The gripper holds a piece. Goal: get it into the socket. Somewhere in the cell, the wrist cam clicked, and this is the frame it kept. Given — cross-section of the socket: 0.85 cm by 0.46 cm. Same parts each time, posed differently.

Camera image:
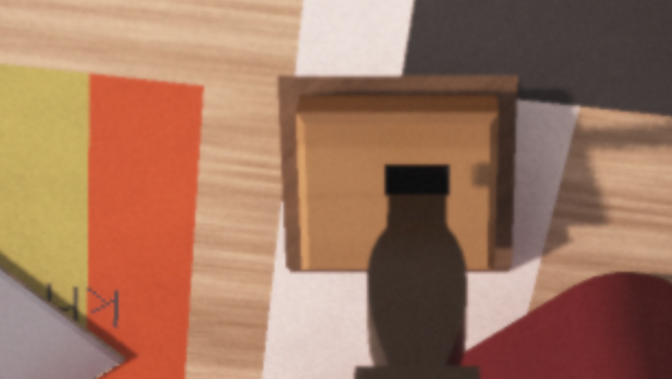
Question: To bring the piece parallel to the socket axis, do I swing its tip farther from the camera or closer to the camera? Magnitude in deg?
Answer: 0 deg
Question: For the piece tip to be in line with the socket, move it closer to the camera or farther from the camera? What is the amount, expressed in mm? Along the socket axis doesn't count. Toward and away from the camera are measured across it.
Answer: 0.0 mm
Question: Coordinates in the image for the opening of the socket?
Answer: [417, 180]
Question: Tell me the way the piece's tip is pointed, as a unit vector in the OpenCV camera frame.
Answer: [0.00, -0.38, 0.92]

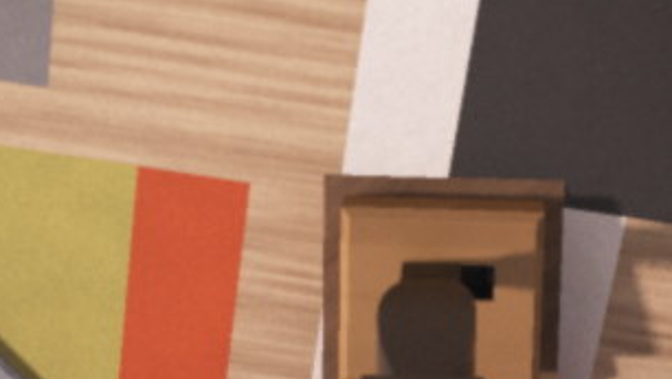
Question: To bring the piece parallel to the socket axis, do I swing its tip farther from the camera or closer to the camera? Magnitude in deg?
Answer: 1 deg farther
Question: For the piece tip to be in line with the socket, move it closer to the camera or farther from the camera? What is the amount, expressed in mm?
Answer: 0.9 mm farther
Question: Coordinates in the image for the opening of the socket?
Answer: [461, 282]
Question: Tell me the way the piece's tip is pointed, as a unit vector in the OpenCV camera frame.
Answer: [0.03, -0.17, 0.98]

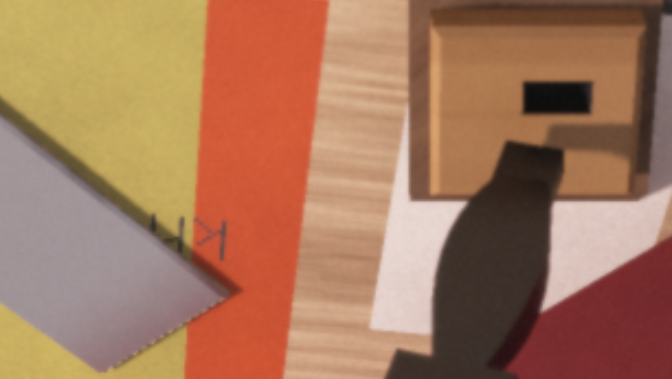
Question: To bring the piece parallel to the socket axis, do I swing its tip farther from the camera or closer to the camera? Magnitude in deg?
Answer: 8 deg farther
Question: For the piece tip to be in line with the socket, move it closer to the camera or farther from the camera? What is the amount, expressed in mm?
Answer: 5.0 mm closer
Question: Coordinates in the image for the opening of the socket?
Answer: [557, 98]
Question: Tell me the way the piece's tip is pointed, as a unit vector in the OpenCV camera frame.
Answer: [0.29, -0.55, 0.78]

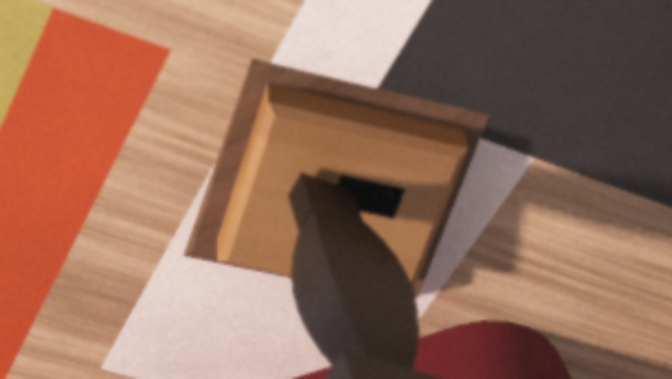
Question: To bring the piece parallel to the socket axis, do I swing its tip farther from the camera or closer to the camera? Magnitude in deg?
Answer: 3 deg farther
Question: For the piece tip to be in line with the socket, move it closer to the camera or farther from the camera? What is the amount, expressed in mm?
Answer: 2.5 mm farther
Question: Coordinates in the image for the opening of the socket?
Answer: [367, 197]
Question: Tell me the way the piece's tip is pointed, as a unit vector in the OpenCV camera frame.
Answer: [-0.24, -0.44, 0.87]

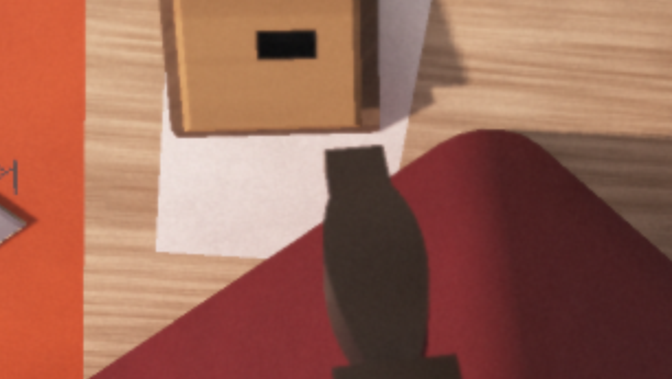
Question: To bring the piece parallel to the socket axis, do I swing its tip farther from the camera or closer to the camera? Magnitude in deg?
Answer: 7 deg farther
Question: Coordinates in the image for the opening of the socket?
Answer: [286, 45]
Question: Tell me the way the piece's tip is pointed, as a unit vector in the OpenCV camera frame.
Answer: [-0.15, -0.54, 0.83]

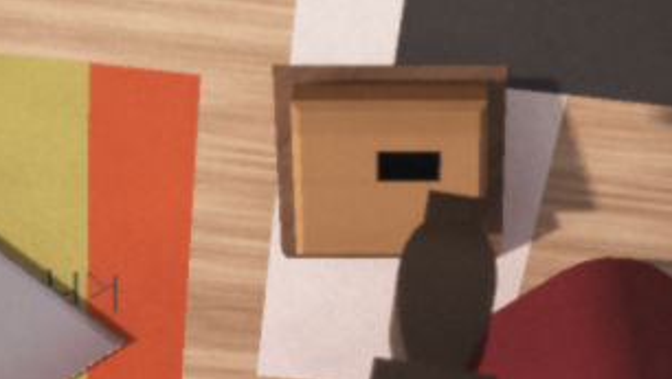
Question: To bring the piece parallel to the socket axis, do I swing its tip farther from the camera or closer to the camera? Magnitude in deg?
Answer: 0 deg
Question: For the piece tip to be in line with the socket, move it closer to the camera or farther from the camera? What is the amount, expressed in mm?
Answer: 0.9 mm farther
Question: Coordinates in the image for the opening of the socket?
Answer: [408, 166]
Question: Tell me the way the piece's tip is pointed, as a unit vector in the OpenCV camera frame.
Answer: [0.09, -0.39, 0.92]

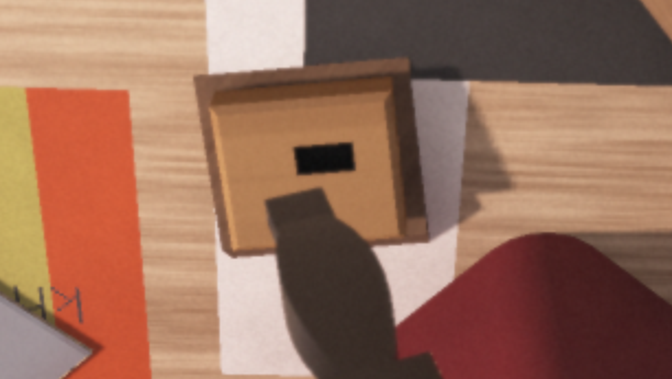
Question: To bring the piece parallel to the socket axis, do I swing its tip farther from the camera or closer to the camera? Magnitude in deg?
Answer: 1 deg farther
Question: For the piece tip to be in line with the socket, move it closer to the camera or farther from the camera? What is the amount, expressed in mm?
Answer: 7.0 mm farther
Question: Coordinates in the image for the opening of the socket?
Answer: [324, 158]
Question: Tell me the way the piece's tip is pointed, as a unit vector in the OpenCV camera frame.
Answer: [-0.30, -0.40, 0.87]

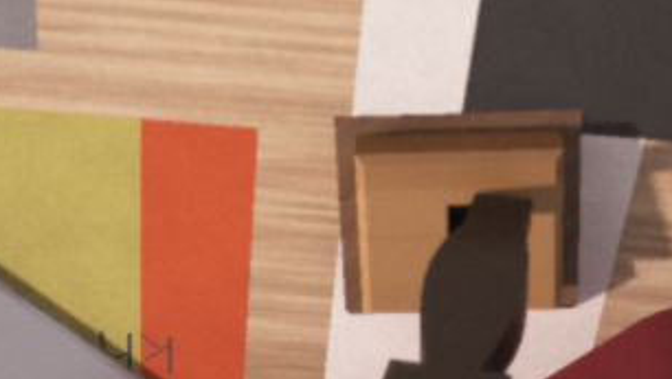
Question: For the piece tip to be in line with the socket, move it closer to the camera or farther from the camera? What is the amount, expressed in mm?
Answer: 2.1 mm farther
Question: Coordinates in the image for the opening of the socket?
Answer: [480, 220]
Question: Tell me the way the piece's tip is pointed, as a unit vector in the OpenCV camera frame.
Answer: [0.21, -0.38, 0.90]
